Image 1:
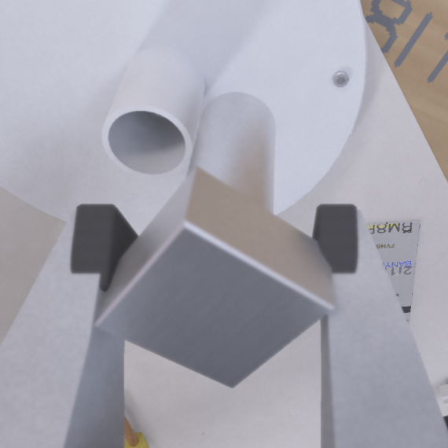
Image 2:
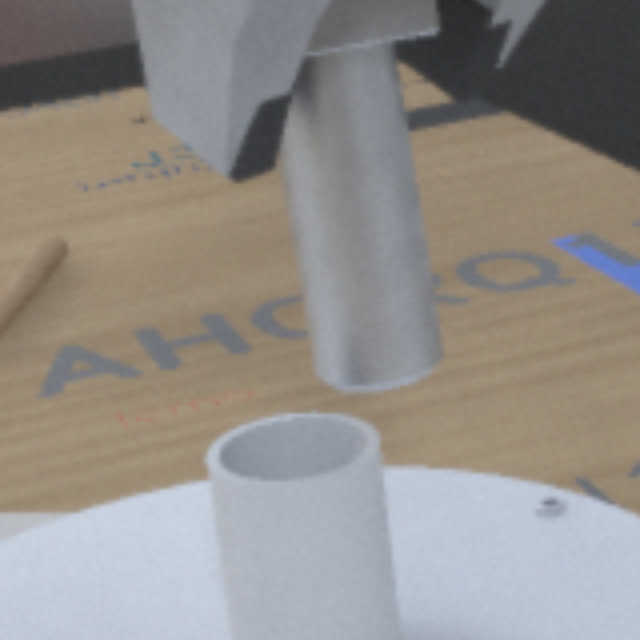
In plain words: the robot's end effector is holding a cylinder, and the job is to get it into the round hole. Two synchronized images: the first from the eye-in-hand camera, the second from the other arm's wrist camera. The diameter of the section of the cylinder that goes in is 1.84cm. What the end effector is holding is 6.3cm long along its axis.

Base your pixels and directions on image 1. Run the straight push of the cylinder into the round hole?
No. Tilt the cylinder's rear end 4° away from the camera, pivoting on its tip. Move the cylinder 21 mm left and 13 mm away from the camera. Then slide it straight in.
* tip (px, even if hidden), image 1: [238, 124]
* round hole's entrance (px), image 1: [147, 144]
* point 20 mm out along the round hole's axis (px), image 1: [131, 194]
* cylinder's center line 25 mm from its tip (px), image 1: [230, 181]
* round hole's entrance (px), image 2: [292, 447]
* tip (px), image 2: [381, 372]
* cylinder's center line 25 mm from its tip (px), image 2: [352, 203]
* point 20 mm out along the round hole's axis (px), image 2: [275, 304]
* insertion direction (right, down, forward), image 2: [0.11, 0.96, 0.27]
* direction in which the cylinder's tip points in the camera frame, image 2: [0.17, 0.96, 0.22]
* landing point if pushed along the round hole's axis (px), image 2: [382, 377]
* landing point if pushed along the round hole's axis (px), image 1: [238, 122]

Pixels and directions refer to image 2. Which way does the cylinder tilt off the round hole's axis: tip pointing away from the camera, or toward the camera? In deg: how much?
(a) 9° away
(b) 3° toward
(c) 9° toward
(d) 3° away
b

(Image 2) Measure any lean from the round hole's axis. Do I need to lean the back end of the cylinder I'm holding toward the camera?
Yes.
